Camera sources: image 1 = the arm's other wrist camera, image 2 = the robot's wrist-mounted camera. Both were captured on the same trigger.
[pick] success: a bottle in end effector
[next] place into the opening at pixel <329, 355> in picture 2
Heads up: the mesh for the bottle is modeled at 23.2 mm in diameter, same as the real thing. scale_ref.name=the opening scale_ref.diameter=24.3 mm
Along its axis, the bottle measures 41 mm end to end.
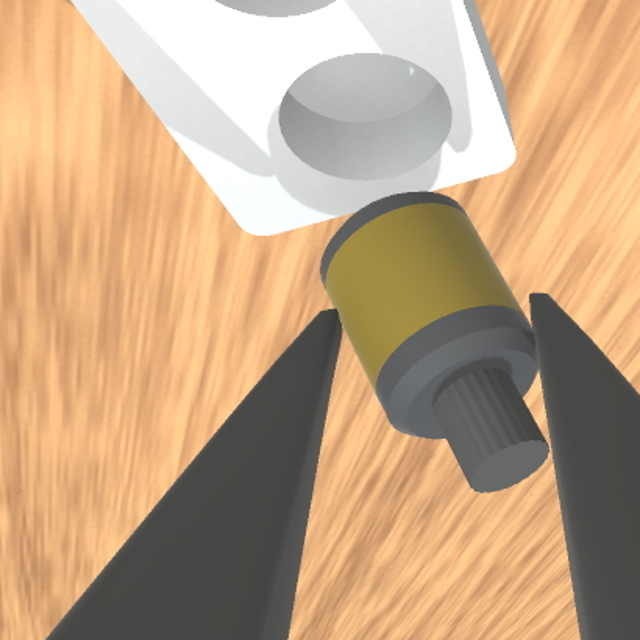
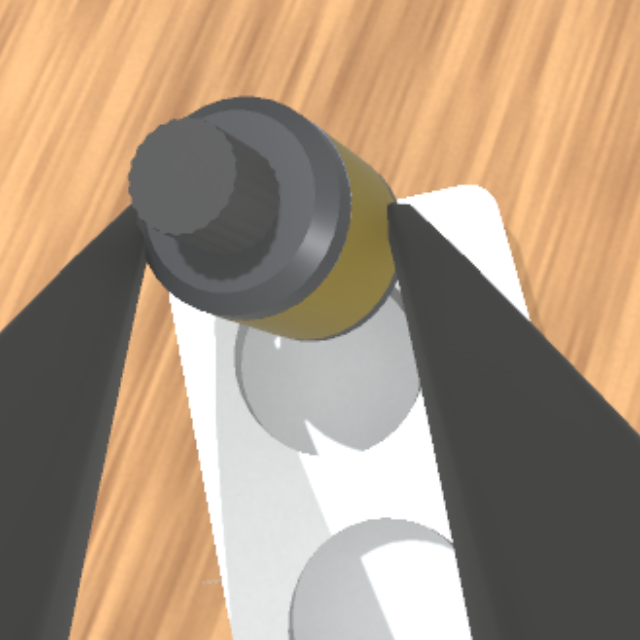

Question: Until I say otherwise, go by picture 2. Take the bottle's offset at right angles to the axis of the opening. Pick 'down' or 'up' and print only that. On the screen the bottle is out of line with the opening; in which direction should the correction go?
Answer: down
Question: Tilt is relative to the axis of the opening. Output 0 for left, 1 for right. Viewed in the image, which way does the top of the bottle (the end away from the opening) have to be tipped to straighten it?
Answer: 1
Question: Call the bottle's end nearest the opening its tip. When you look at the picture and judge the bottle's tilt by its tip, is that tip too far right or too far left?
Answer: The tip is too far right.
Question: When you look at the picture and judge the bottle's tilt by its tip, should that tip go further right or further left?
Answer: The tip should go further left.
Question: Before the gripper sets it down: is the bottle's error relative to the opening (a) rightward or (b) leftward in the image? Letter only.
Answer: b
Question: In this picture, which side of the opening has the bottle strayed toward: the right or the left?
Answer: It has strayed toward the left.
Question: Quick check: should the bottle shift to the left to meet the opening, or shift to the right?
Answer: It should shift to the right.
